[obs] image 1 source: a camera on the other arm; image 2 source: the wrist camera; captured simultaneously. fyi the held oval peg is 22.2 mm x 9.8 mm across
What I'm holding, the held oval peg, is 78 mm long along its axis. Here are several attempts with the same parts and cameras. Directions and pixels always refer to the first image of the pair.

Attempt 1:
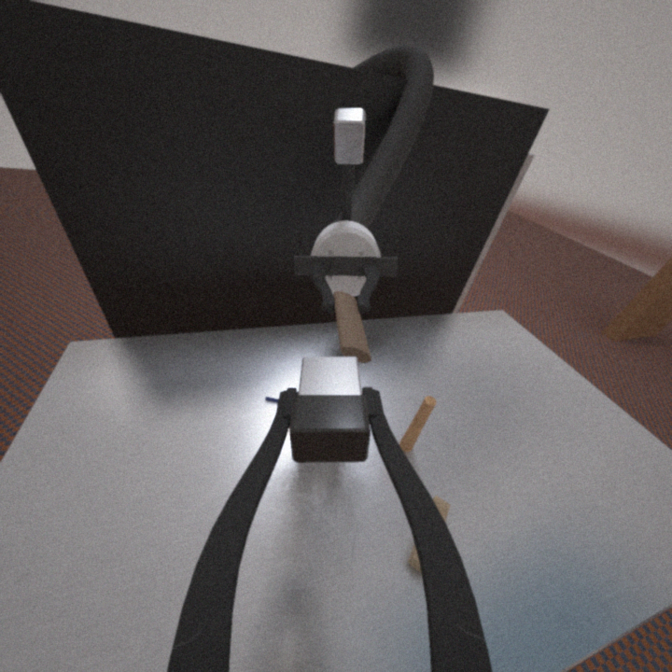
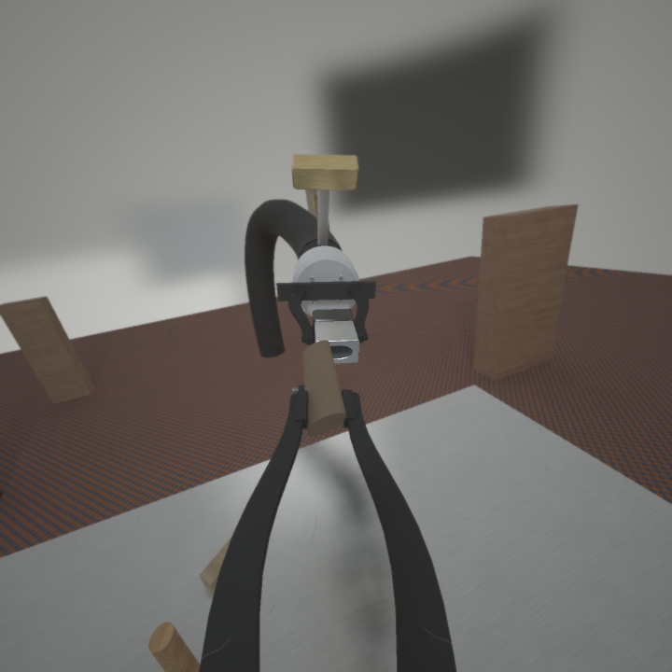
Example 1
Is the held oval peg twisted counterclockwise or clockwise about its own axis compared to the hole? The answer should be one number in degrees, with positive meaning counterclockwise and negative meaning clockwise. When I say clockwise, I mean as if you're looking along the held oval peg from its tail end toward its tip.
29

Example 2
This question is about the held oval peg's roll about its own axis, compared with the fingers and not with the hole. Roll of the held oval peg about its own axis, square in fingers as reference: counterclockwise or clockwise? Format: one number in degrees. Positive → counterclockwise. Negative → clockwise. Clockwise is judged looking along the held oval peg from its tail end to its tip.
29

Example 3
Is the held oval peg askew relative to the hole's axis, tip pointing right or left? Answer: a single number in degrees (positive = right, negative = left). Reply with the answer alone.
2

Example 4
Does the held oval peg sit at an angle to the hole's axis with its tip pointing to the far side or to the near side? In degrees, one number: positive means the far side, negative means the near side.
3

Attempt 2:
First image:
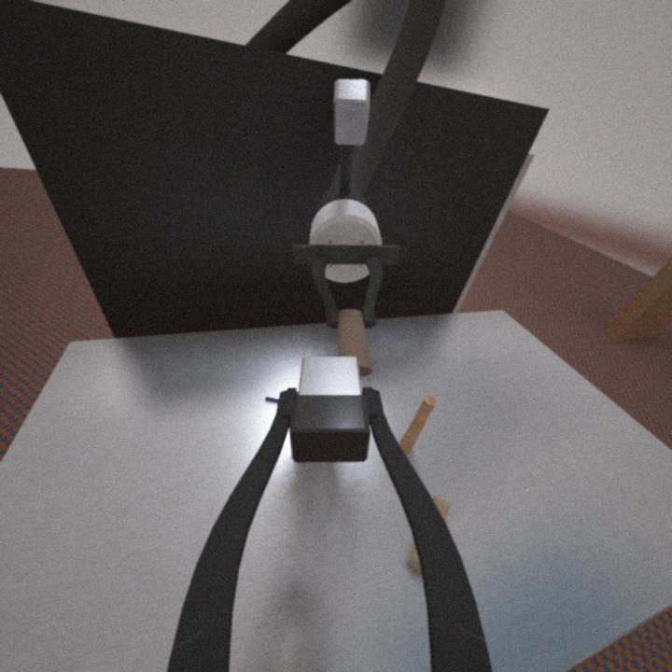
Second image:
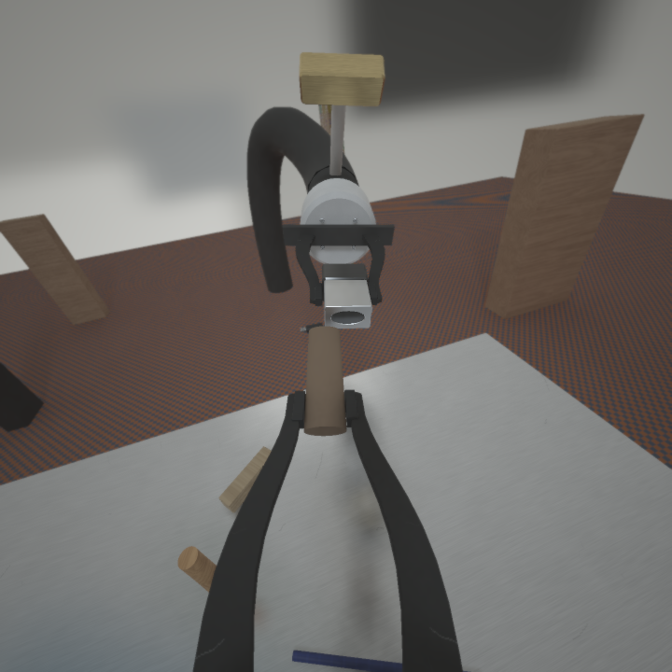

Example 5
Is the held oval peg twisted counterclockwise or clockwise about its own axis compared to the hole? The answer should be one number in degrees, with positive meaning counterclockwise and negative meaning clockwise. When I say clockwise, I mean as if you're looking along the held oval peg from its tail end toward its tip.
0

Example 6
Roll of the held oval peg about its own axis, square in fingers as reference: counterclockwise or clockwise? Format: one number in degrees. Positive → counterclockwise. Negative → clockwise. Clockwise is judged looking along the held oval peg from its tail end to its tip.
0

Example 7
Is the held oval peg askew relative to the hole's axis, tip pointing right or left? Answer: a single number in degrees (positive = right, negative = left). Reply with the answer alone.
0

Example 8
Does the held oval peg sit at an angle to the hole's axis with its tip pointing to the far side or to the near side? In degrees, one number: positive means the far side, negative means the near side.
1
